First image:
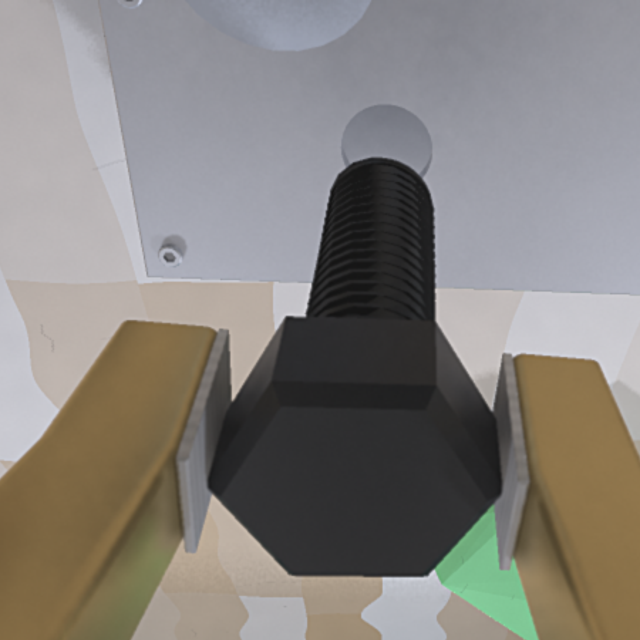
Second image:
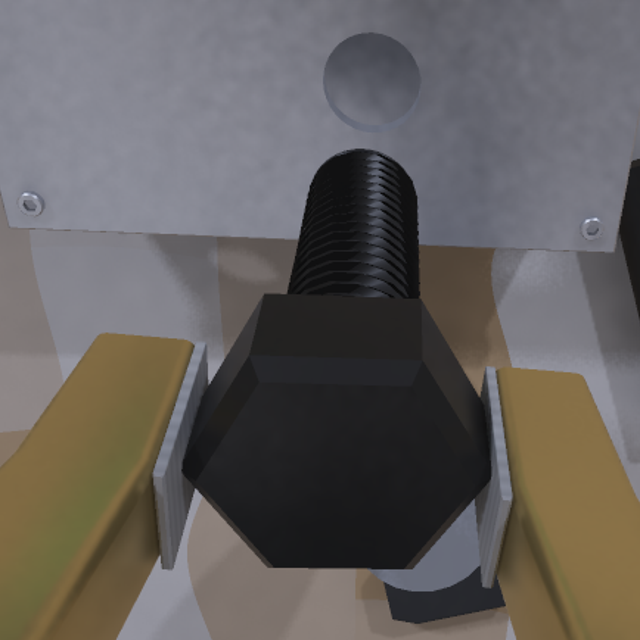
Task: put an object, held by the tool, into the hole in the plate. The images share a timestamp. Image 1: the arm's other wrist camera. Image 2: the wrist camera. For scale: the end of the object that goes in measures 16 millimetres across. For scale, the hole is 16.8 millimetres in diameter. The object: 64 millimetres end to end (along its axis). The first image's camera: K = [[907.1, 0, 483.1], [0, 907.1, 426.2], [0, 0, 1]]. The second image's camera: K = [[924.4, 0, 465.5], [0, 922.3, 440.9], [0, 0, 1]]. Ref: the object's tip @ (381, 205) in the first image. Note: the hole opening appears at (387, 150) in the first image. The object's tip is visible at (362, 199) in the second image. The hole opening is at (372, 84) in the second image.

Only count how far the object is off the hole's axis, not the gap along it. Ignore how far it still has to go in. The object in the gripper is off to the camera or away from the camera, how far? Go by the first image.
To the camera, 5.4 mm.
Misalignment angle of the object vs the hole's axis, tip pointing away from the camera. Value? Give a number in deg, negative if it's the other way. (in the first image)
0
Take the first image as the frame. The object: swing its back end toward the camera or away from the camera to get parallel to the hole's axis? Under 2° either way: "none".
none
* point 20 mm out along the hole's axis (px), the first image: (383, 195)
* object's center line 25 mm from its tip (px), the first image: (374, 291)
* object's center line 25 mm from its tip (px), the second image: (355, 281)
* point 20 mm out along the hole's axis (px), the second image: (368, 124)
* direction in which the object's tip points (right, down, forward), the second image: [-0.05, -0.61, 0.79]
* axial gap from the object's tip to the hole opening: 35.6 mm
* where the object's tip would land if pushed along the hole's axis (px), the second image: (370, 115)
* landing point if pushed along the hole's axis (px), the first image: (388, 120)
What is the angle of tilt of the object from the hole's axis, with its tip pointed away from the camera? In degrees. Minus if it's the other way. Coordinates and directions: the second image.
0
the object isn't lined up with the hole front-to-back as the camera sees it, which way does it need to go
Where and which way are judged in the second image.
forward, toward the camera
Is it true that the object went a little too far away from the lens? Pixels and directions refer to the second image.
Yes
